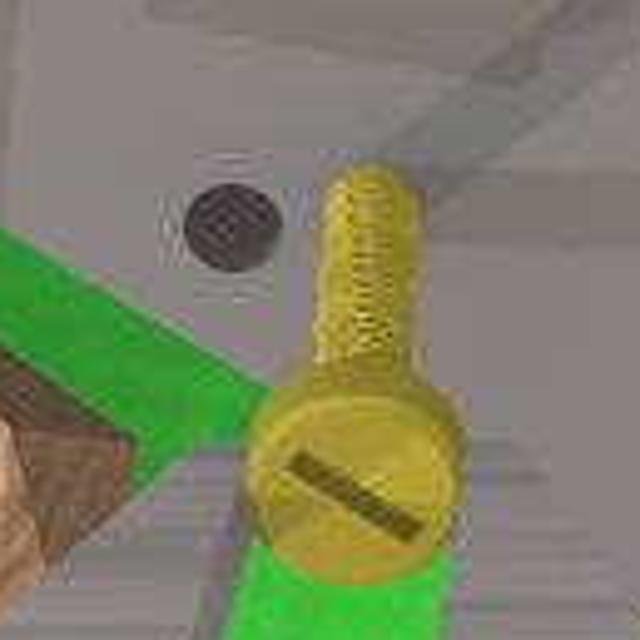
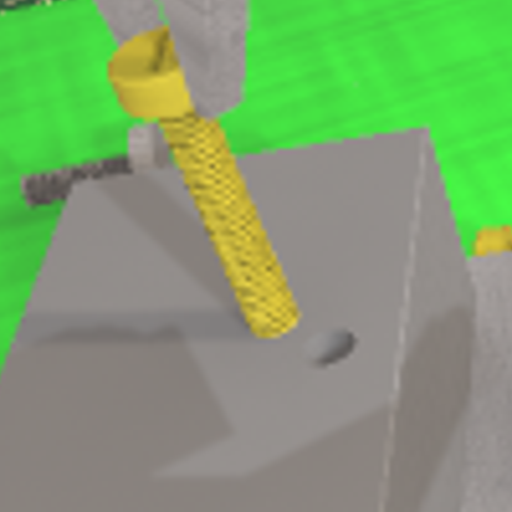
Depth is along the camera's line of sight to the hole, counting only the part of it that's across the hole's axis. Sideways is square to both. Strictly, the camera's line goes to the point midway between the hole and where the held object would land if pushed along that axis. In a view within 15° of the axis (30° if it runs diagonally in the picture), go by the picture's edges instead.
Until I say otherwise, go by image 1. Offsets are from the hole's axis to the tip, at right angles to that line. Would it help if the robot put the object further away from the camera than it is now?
Yes

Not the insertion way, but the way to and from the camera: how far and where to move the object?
2.5 mm farther from the camera

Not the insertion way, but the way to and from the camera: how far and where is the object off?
2.5 mm too close to the camera

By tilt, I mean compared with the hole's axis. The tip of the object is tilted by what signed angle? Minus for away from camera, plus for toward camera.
-3°

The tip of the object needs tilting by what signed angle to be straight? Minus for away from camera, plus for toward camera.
+3°

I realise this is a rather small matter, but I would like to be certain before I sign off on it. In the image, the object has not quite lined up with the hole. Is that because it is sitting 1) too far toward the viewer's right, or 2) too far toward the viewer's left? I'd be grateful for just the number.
1

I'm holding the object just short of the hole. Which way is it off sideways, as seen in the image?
Right.

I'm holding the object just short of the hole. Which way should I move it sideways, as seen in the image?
Left.
